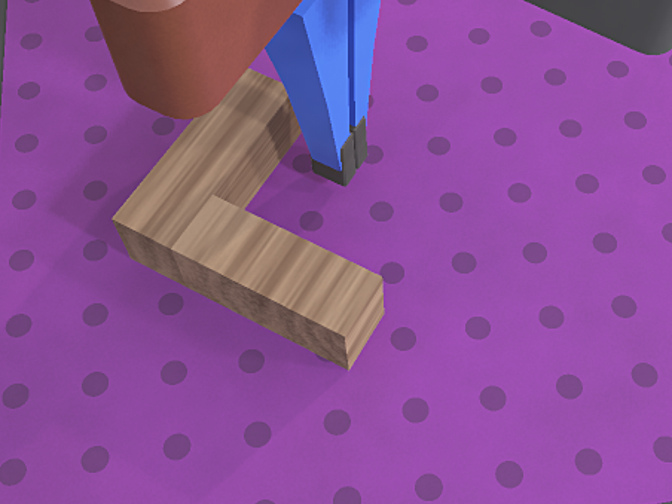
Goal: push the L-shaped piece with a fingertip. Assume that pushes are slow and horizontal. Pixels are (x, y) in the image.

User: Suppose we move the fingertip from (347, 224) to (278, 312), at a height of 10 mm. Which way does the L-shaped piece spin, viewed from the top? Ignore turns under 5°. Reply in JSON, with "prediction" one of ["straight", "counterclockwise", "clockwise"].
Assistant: {"prediction": "clockwise"}
